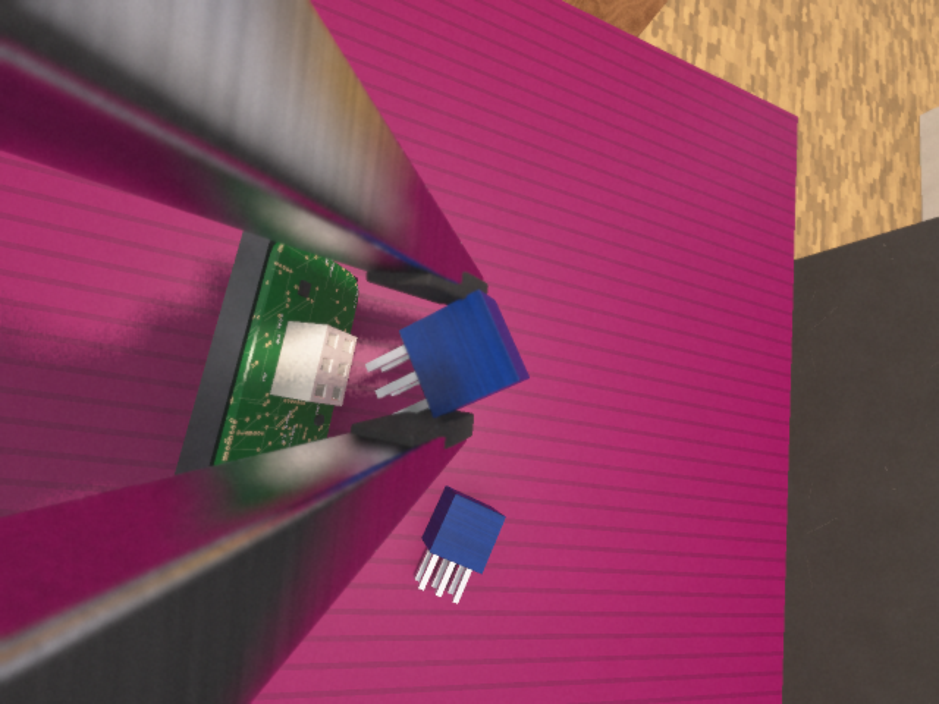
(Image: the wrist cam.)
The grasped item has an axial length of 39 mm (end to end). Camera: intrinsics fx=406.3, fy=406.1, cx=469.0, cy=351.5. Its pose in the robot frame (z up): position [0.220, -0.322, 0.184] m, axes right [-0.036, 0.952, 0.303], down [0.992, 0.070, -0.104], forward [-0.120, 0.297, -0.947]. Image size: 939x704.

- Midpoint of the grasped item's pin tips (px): (385, 393)
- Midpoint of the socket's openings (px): (335, 367)
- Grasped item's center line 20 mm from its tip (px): (444, 365)
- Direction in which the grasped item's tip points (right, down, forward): [-0.87, 0.41, 0.26]
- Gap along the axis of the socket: 22.3 mm
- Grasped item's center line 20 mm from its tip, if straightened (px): (448, 403)
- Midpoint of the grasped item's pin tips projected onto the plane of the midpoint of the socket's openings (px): (324, 383)
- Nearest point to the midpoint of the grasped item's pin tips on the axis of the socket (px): (395, 376)
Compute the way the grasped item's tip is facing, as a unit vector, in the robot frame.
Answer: [0.41, -0.73, -0.55]
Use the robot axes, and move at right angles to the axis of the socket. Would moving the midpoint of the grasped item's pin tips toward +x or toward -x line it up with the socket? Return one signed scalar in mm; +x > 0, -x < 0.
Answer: -5.3
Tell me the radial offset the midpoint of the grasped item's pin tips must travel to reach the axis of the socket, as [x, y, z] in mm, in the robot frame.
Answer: [-5.3, 2.8, -2.7]
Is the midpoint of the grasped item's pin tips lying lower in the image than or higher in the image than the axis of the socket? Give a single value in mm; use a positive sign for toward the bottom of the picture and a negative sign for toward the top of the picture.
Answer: 5.4
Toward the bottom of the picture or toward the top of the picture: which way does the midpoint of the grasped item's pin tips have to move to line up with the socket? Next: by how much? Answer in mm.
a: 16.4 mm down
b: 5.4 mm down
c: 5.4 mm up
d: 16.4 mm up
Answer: c
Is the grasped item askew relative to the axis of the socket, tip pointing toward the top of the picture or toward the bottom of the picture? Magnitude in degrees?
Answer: Down, 31°
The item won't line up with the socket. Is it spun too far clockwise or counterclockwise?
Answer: It's spun 11° too far counterclockwise.
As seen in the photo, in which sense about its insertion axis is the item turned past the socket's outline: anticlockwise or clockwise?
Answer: anticlockwise
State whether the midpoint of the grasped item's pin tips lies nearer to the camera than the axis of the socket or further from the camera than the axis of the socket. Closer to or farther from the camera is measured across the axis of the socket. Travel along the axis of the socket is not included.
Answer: Nearer
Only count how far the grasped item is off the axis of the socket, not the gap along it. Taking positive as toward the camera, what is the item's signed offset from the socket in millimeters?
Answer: +3.7 mm
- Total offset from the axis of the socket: 6.6 mm
